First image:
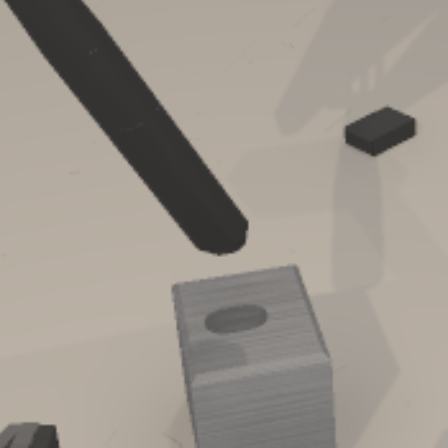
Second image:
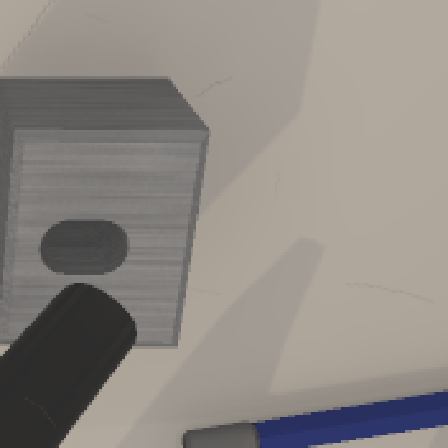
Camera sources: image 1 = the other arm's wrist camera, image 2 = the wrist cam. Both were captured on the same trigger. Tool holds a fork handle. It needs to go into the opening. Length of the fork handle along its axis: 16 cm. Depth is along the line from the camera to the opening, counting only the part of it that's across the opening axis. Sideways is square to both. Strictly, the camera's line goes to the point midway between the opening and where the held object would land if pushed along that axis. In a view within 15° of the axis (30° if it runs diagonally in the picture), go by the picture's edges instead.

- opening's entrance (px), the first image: (236, 319)
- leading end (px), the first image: (230, 245)
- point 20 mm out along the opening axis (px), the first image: (229, 249)
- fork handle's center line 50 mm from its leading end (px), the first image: (104, 81)
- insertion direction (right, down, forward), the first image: [0.02, 0.85, 0.53]
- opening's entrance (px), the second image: (84, 247)
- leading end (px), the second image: (103, 310)
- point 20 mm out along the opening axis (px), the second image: (101, 291)
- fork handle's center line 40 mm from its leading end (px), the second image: (13, 419)
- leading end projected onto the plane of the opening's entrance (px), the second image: (83, 259)
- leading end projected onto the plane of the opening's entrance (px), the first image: (238, 324)
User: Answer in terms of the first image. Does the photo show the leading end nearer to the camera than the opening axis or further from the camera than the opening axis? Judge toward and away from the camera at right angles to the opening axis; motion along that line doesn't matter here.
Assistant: nearer
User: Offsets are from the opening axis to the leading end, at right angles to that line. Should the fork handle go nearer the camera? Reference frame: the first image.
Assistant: No
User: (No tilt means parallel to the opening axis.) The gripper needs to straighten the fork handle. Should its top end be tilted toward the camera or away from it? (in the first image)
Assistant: away
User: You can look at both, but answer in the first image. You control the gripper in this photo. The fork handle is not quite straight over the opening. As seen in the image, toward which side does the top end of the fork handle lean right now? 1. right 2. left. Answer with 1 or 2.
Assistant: 2
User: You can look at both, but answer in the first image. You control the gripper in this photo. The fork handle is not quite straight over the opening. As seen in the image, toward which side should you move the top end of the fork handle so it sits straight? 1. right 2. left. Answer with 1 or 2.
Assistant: 1
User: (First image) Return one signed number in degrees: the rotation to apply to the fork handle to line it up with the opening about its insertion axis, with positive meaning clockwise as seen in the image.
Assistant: -31
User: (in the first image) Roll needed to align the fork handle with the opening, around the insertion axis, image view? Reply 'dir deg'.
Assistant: ccw 31
